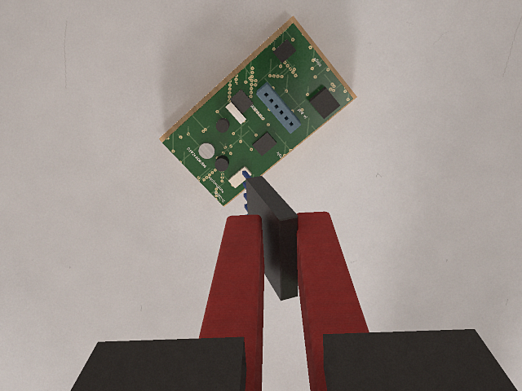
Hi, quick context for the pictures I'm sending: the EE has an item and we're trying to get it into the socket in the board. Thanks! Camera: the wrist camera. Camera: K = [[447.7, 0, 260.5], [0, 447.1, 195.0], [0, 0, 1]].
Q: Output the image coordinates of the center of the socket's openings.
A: (279,109)
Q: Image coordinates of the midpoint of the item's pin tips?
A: (245,200)
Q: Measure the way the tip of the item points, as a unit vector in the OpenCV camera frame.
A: [-0.33, -0.40, 0.86]
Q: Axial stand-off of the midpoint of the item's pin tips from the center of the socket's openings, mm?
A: Can't tell exactly when looking along the axis: about 67 to 88 mm. A look from the side would help.
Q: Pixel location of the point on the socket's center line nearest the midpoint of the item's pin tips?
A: (286,157)
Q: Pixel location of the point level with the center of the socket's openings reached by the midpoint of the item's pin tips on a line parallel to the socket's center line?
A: (253,137)
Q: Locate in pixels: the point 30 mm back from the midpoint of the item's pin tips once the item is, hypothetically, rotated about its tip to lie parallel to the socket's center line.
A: (239,246)
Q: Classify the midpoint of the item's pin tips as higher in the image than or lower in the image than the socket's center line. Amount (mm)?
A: Lower, 13 mm
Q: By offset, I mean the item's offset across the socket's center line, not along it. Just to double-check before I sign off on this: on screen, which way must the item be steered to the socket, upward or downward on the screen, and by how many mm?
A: Upward, 13 mm
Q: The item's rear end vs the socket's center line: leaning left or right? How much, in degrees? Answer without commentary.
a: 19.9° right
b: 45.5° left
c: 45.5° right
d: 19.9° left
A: a
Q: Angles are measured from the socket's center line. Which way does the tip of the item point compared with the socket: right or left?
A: Left
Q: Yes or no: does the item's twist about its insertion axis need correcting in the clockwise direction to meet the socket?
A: No
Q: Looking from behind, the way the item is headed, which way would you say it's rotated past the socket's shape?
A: Clockwise.
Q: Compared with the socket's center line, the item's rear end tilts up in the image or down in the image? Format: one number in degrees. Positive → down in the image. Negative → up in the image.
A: 4.8
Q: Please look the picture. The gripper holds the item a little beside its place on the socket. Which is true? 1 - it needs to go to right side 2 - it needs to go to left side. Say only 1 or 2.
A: 1
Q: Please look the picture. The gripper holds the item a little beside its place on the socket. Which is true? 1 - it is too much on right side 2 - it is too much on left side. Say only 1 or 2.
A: 2
